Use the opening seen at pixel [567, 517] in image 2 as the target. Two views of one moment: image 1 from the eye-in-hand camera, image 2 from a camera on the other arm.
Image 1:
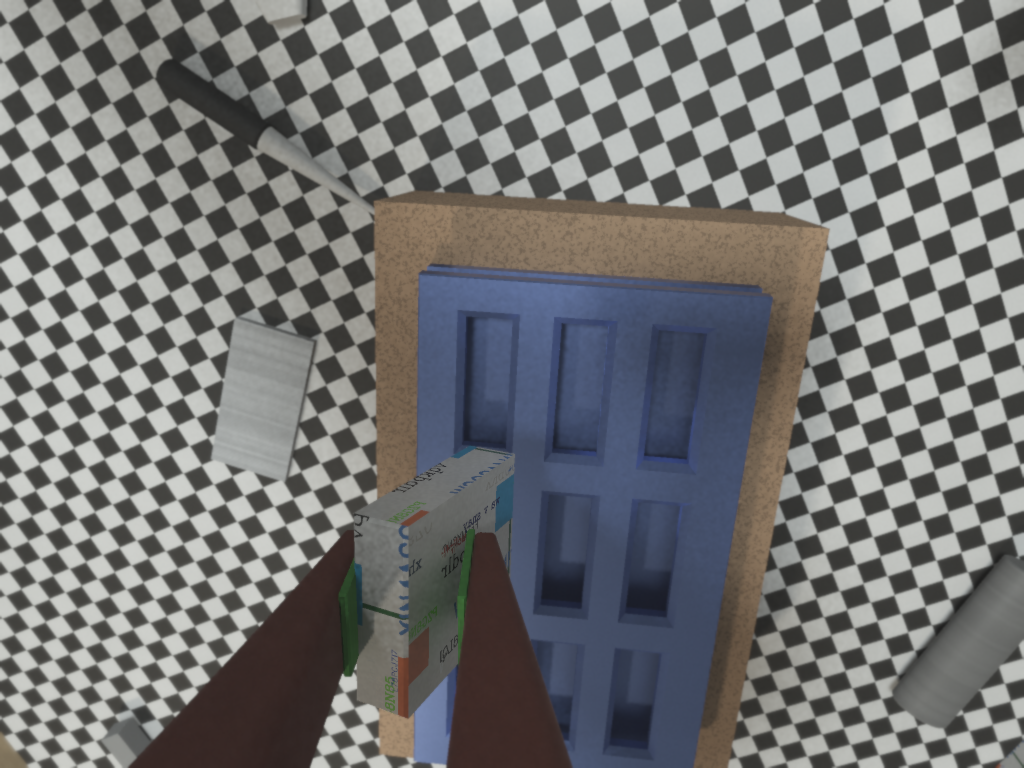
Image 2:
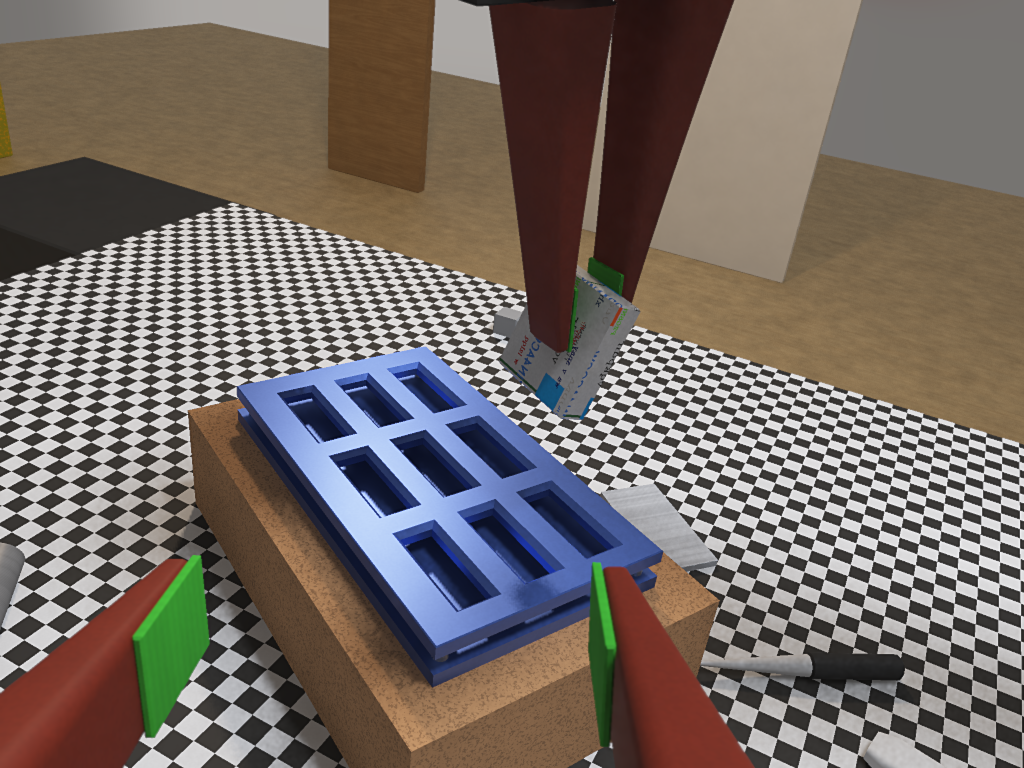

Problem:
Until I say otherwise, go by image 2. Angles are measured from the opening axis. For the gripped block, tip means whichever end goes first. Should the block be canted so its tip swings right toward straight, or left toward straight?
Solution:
Right
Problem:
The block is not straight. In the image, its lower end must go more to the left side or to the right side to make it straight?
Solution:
right
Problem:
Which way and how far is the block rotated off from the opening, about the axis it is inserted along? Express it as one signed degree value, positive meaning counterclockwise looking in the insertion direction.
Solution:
+2°
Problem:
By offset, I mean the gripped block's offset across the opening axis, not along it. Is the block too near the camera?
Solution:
No
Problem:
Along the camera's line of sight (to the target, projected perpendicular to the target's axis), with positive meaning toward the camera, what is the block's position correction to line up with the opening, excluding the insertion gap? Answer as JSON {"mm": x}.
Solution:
{"mm": 7.1}
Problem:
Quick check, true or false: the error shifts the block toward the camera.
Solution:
False
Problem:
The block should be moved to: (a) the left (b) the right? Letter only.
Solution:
b
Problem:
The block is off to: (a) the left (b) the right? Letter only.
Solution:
a
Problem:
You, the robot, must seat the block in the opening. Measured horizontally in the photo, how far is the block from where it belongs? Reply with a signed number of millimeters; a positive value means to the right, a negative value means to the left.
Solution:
-16.3 mm
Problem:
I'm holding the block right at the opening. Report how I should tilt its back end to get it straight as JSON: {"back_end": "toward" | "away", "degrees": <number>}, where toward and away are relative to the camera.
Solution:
{"back_end": "toward", "degrees": 11}
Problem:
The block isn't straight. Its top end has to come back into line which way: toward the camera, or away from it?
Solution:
toward
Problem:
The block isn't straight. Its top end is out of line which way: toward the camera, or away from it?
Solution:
away
